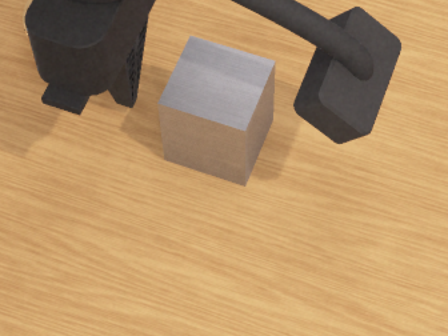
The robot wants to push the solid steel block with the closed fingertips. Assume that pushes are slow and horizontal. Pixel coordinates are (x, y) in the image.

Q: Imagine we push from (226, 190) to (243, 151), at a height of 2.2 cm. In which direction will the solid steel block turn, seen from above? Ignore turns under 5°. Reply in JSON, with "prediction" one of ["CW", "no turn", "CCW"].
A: {"prediction": "CCW"}
